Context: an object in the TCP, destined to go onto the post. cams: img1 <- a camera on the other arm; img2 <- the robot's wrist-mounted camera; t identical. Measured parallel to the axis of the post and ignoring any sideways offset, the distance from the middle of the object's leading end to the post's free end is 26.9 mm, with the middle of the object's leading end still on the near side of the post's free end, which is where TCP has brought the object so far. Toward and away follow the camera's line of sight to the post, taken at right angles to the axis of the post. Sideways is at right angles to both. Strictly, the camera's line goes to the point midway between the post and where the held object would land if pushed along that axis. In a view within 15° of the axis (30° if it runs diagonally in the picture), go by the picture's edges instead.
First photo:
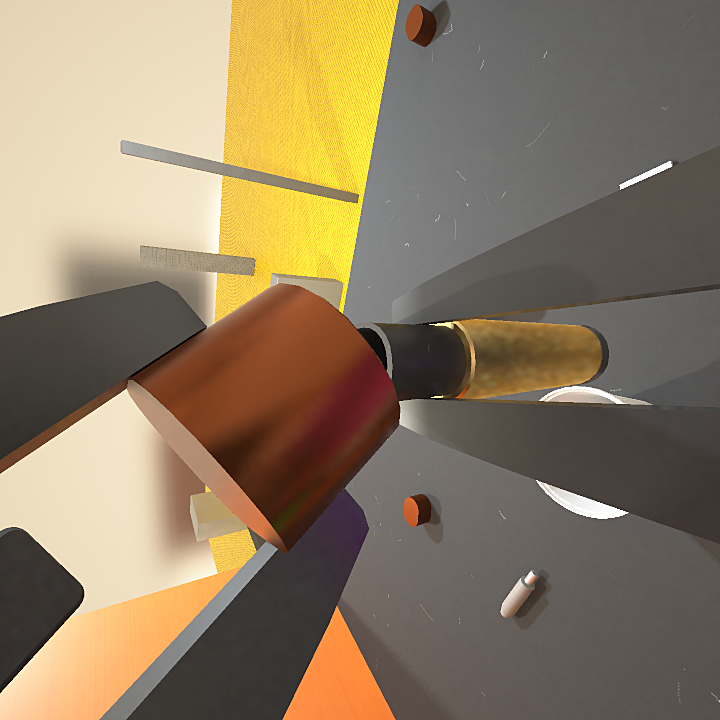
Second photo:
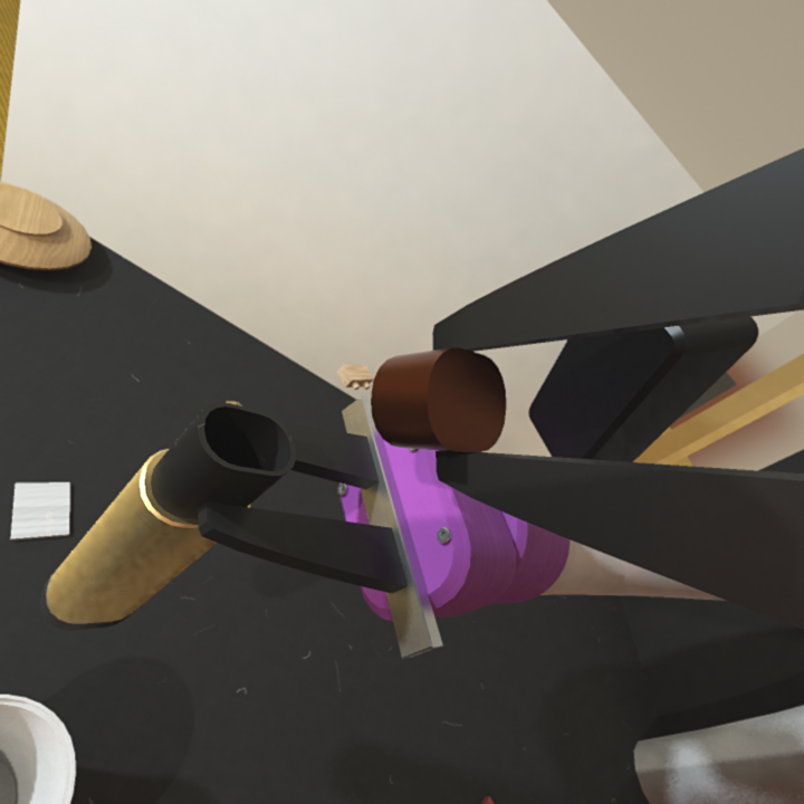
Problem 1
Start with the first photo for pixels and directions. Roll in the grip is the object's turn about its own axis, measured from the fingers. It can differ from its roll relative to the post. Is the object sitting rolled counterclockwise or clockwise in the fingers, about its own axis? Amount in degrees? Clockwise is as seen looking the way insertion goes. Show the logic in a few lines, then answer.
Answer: Across its leading end, its midline runs from (258, 298) to (361, 435)
Square in the fingers, that would run from (255, 301) to (366, 435)
So it's rolled about 6° clockwise
=> clockwise, 6°
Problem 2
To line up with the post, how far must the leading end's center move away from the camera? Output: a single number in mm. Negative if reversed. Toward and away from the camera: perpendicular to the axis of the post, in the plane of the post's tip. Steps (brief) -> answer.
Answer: The first photo: leading end at (312, 370), post at (354, 364)
The second photo: leading end at (414, 403), post at (250, 438)
Let g be the gap along the axis, d the offset away from the first photo's camera, and s the offset downward in the first photo
s ≈ 0.6 mm
In the first photo it looks 5.1 mm out along the axis: 0.79 g + 0.61 d = 5.1
In the second photo it looks 30.7 mm out along the axis: 0.71 g - 0.46 d - 0.54 s = 30.7
Solving: g = 26.7 mm, d = -26.2 mm
=> 26.2
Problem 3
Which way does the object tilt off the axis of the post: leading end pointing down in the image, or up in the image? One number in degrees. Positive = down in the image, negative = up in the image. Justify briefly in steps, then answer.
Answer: Leading end at (312, 370)
10 mm back along its center line: (247, 425)
If it were straight, that would be at (230, 374)
The difference has a component of 52.9 px down in the image
At about 9.46 px/mm, that's 52.9 / 9.46 = 5.6 mm
Its back end leans asin(5.6 / 10) = 34° that way, so its leading end points up in the image
=> -34
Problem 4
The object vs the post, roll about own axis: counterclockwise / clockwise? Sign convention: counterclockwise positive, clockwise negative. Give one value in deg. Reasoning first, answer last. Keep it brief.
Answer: Across its leading end, its midline runs from (258, 298) to (361, 435)
Matched to the post, that would run from (263, 294) to (354, 435)
So it's rolled about 9° counterclockwise
=> 9
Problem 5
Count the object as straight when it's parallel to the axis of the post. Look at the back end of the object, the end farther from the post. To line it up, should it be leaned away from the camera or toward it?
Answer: Toward it
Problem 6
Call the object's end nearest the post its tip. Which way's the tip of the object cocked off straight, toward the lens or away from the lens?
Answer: Toward
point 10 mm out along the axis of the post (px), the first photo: (315, 366)
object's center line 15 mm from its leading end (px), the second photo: (466, 401)
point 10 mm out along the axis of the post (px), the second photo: (275, 414)
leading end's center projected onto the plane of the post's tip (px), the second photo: (342, 459)
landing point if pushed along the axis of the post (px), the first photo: (454, 363)
